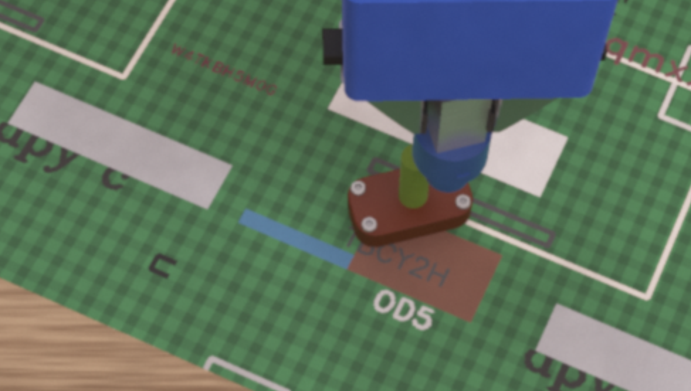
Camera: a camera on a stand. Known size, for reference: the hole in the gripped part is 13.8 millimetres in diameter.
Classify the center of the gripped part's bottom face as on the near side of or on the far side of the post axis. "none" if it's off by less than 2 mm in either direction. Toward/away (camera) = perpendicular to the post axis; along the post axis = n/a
Near side
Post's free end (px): (416,157)
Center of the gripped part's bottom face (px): (447,172)
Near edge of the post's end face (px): (414,170)
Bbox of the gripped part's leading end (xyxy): [425, 152, 470, 192]
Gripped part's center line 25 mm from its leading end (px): (451,143)
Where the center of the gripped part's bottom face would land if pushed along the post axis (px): (446,183)
